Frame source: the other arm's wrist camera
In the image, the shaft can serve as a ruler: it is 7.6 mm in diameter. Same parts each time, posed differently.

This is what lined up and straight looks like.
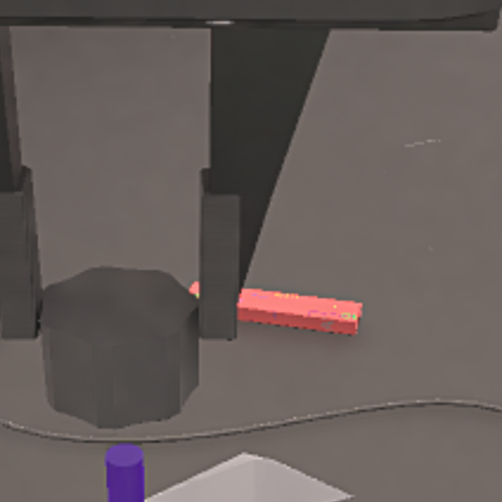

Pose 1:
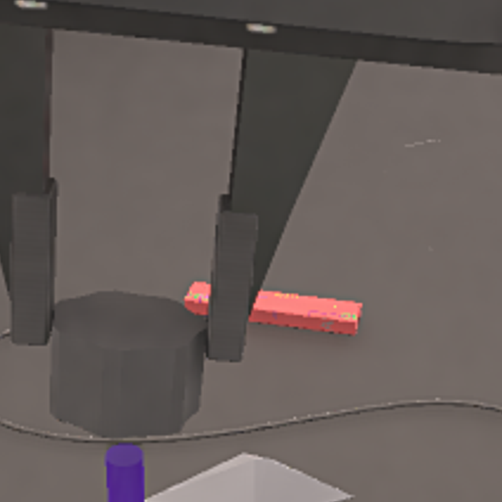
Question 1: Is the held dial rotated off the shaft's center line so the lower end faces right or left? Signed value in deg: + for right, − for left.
-6

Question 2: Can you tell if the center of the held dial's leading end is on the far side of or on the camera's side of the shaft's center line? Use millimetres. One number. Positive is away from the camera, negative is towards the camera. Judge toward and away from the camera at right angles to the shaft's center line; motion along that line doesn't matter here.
0
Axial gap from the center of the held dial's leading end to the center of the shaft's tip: 12 mm

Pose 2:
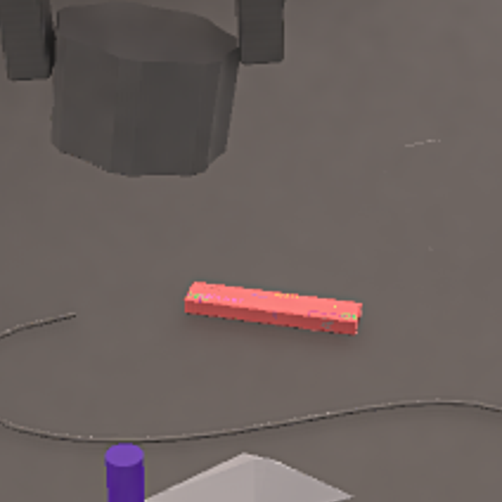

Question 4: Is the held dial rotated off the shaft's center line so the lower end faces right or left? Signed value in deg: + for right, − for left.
-7
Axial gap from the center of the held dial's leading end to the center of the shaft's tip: 65 mm

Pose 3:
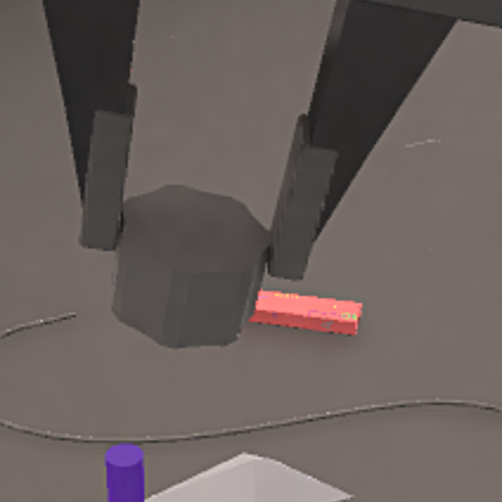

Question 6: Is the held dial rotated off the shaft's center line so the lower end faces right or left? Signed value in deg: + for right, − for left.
-9

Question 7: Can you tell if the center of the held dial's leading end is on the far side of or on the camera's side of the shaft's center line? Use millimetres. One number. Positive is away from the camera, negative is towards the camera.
18
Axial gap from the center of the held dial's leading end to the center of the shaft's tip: 24 mm

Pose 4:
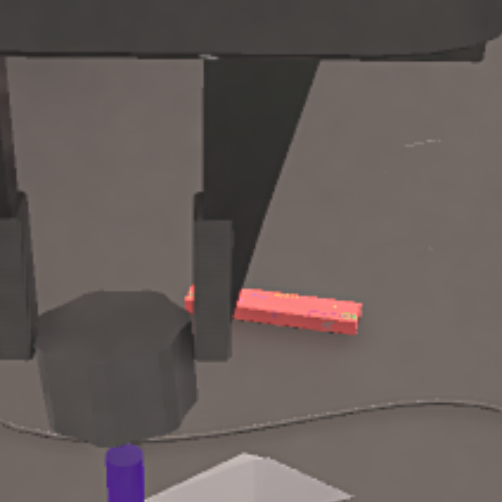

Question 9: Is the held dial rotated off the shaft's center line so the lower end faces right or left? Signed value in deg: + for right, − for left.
4

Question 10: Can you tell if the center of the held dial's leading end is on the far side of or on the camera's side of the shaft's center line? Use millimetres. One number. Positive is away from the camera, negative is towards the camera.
0
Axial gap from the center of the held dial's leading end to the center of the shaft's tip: 12 mm

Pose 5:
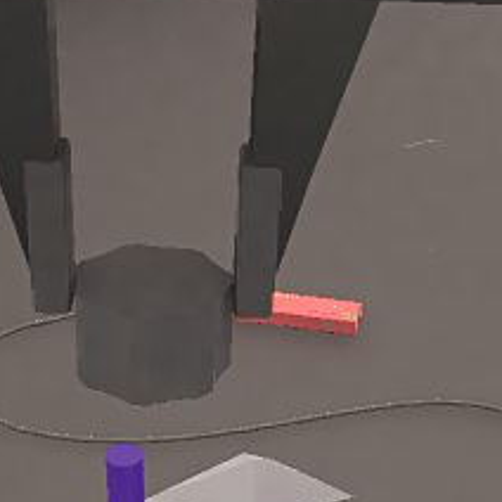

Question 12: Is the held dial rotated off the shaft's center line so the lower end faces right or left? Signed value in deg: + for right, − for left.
-1

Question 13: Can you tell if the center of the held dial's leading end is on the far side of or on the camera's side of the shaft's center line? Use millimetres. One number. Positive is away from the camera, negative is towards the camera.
0
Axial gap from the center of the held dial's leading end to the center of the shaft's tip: 21 mm

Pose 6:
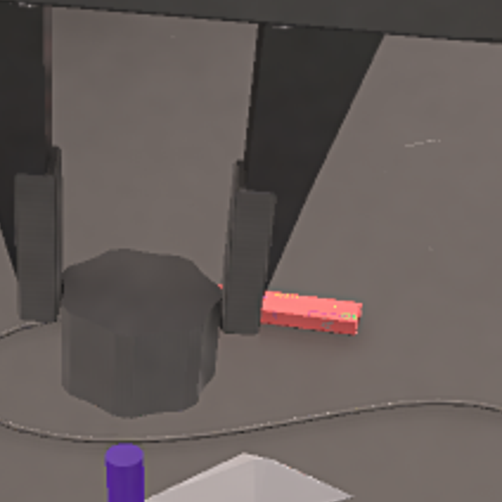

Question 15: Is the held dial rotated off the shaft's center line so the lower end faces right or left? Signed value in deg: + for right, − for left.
-4

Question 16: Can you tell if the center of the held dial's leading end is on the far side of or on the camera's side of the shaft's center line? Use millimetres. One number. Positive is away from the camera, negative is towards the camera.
-1
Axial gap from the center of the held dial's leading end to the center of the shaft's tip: 20 mm
